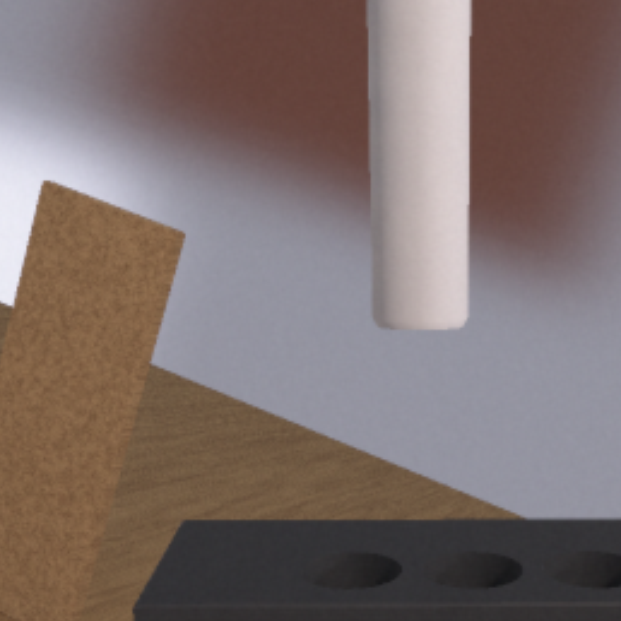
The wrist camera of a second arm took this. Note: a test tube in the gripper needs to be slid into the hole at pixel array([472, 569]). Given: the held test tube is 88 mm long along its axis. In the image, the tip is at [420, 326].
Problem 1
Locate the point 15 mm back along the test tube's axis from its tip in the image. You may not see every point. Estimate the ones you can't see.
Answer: [419, 181]
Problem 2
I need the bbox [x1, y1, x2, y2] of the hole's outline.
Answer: [422, 551, 523, 588]
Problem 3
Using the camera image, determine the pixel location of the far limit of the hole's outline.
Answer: [471, 551]
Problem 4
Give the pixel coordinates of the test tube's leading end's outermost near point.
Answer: [419, 330]
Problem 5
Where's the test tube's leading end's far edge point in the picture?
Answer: [421, 323]
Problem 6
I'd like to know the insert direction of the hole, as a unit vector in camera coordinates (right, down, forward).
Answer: [0.00, 0.92, 0.39]
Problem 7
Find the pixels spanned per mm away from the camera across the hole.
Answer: 3.1
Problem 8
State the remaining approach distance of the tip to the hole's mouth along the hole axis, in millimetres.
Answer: 27 mm
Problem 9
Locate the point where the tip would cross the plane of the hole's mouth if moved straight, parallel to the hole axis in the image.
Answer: [421, 560]
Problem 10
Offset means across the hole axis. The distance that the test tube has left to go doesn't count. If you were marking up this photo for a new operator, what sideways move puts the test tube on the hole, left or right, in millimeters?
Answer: Right, 6 mm
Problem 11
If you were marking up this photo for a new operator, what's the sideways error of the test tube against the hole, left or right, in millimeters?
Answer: Left, 6 mm
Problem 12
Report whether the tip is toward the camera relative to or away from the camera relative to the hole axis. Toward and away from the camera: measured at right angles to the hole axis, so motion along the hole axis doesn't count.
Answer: away
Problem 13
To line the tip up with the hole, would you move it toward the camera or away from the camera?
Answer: toward
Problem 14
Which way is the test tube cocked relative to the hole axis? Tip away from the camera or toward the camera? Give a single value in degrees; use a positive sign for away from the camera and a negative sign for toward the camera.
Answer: -5
